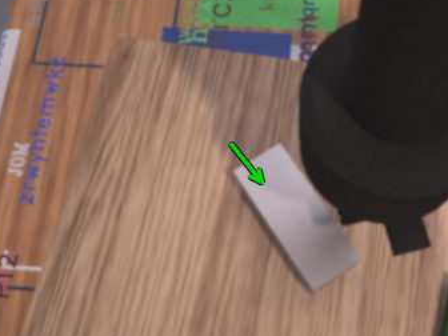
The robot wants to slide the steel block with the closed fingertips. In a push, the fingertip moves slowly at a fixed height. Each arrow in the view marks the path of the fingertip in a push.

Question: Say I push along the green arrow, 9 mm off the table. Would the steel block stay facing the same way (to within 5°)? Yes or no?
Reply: Yes
